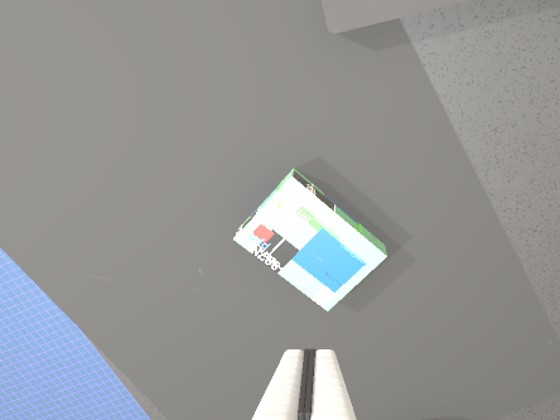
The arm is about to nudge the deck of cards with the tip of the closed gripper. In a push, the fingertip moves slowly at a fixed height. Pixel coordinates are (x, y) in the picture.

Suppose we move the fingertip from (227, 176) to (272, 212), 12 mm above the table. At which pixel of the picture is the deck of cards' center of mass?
(311, 242)

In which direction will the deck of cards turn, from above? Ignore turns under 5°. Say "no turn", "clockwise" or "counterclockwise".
no turn
